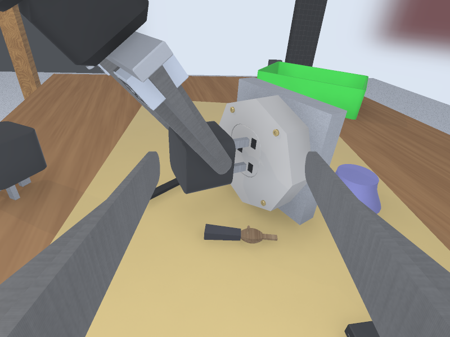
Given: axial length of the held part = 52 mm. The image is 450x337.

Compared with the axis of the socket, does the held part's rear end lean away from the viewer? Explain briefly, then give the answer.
If it were straight, the held part would be seen about 54° from end-on
It's seen about 63° from end-on
Its rear end leans 63 - 54 = 9° away from the viewer, so its leading end points toward the viewer
Answer: Yes
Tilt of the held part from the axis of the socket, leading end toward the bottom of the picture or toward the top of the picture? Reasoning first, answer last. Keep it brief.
Leading end at (240, 148)
50 mm back along its center line: (180, 158)
If it were straight, that would be at (185, 164)
The difference has a component of 7.0 px toward the top of the picture
At about 1.4 px/mm, that's 7.0 / 1.4 = 5.0 mm
Its rear end leans asin(5.0 / 50) = 6° that way, so its leading end points toward the bottom of the picture
Answer: Down
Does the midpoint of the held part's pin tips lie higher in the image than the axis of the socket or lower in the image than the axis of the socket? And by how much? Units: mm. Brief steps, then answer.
Leading end at (240, 148), socket at (244, 151)
Gap along the axis ≈ 4.5 mm
Pushed straight in, it lands at (245, 147)
Its miss has a component of 3.2 px toward the top of the picture
Scale that way ≈ 1.22 px/mm
Offset = 3.2 / 1.22 = 2.6 mm
Answer: 2.6 mm higher
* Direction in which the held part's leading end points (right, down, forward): [0.89, -0.18, 0.42]
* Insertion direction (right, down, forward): [0.79, -0.26, 0.55]
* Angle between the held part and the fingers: 54°
